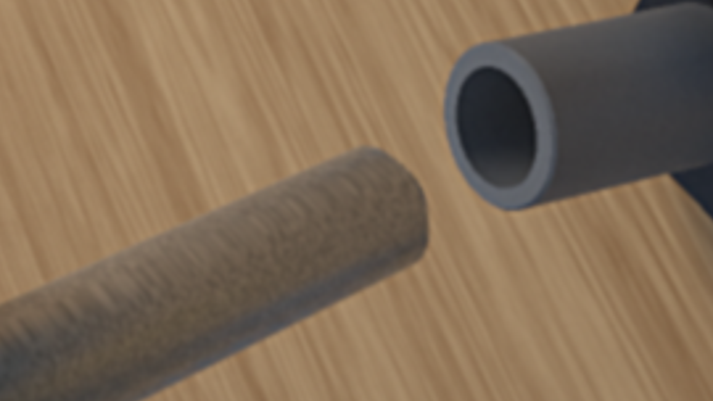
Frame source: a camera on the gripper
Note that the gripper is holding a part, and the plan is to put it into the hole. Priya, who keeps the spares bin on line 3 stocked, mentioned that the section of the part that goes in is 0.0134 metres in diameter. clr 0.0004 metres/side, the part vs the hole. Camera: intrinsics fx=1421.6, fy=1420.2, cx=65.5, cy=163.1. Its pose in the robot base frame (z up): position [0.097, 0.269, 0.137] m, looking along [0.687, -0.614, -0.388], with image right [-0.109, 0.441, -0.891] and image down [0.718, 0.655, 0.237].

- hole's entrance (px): [494, 127]
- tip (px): [395, 200]
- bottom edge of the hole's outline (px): [510, 188]
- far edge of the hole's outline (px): [458, 137]
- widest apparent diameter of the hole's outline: 125 px
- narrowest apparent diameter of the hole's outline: 78 px
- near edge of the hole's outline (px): [534, 117]
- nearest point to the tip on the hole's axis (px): [343, 161]

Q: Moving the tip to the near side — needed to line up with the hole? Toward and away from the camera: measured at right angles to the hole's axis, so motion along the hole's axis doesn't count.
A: no

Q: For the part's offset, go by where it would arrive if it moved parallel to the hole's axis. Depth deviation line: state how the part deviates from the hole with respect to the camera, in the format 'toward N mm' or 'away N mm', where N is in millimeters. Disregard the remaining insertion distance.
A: toward 8 mm

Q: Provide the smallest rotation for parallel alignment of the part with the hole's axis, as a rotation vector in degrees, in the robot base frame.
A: [11, -2, 0]

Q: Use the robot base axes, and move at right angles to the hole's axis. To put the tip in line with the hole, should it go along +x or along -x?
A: +x

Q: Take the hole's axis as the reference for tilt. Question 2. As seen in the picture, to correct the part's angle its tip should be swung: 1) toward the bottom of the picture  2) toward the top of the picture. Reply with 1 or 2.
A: 1

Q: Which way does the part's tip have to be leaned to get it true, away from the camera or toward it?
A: Toward

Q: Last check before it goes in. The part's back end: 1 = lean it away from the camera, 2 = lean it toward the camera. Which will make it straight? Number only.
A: 1

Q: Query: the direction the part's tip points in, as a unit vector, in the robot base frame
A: [-0.03, -0.12, -0.99]

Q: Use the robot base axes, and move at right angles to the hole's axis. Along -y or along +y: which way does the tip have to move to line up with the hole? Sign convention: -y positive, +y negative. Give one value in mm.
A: 9
